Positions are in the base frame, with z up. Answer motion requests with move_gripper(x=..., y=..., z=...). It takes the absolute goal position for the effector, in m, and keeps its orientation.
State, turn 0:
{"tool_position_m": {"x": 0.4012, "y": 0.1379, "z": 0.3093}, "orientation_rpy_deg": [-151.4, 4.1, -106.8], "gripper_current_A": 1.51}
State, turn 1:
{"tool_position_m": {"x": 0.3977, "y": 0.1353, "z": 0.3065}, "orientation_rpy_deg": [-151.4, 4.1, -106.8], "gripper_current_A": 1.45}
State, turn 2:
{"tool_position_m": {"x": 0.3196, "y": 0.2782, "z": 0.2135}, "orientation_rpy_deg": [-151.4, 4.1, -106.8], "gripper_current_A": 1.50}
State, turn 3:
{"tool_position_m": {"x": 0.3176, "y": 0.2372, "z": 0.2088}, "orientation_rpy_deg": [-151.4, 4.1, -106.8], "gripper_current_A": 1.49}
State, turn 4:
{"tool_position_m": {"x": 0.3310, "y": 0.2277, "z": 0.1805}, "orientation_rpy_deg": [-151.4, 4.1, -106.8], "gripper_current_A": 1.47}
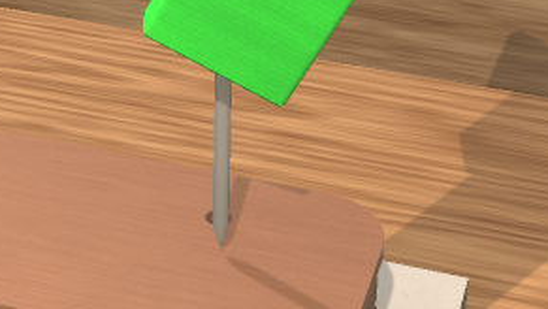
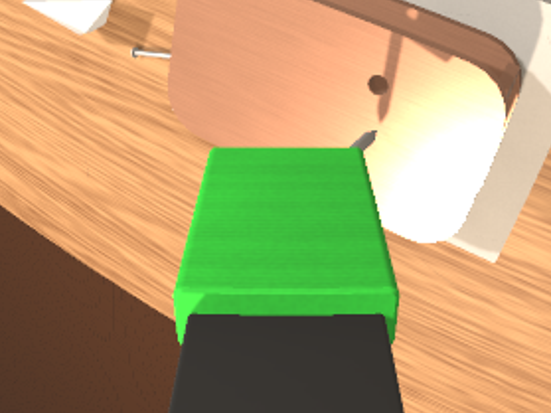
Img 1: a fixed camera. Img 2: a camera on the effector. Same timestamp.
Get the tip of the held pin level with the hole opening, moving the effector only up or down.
move_gripper(x=0.3310, y=0.2277, z=0.1788)

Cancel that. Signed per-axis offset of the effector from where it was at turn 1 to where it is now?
{"x": -0.0667, "y": 0.0924, "z": -0.1260}
